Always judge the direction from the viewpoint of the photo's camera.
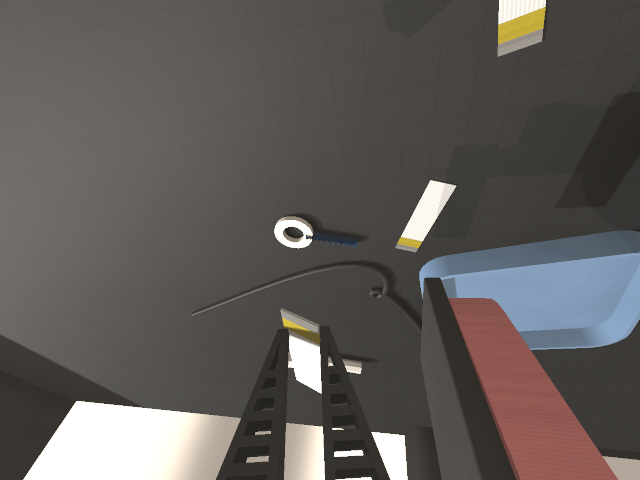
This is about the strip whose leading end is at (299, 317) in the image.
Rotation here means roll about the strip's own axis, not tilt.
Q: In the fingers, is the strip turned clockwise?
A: yes
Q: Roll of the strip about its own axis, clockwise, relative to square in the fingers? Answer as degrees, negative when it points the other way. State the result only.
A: 31
